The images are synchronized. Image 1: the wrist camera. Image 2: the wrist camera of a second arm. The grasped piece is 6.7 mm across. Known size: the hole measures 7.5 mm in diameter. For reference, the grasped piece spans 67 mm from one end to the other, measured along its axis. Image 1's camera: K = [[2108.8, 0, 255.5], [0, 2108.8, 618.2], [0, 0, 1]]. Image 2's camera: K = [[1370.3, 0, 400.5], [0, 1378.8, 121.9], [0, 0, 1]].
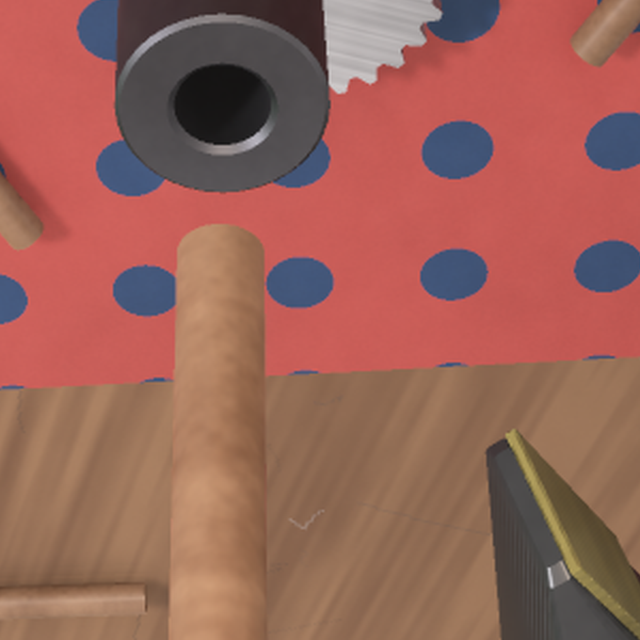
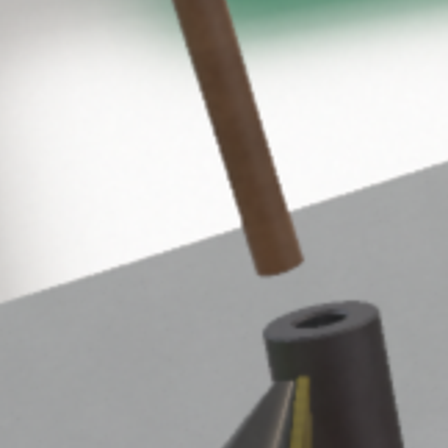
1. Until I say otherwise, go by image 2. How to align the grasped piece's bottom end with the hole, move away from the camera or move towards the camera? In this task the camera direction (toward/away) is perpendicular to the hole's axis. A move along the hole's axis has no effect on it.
Away

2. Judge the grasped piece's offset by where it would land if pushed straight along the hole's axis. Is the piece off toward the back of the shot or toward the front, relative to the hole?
Toward the front

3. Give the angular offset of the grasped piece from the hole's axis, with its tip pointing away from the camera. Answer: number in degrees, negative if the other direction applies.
6

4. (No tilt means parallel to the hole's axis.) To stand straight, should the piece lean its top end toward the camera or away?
away
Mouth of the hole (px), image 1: [222, 110]
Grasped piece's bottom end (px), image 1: [220, 253]
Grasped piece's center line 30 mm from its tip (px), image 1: [218, 587]
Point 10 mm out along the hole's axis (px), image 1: [224, 193]
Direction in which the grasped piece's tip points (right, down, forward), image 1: [0.00, -0.85, 0.52]
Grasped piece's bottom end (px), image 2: [280, 266]
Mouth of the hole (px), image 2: [320, 318]
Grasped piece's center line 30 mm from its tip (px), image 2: [215, 53]
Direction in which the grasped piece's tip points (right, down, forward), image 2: [0.26, 0.94, 0.24]
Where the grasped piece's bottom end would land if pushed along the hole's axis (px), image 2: [292, 333]
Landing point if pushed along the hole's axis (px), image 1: [219, 174]

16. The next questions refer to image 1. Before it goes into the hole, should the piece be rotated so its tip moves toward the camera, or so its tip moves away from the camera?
It should be rotated so its tip moves away from the camera.
